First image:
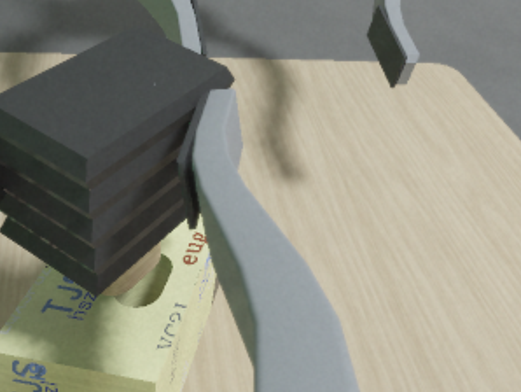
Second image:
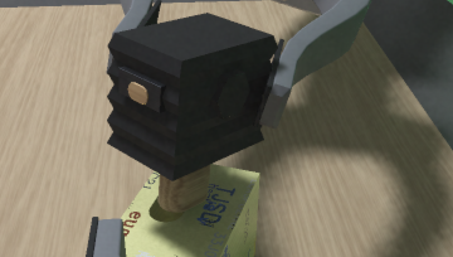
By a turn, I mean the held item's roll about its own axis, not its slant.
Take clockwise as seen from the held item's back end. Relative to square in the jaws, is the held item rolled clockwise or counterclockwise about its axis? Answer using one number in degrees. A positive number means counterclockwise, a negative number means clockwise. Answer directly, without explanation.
-33
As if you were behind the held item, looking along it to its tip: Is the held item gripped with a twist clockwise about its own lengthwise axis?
yes
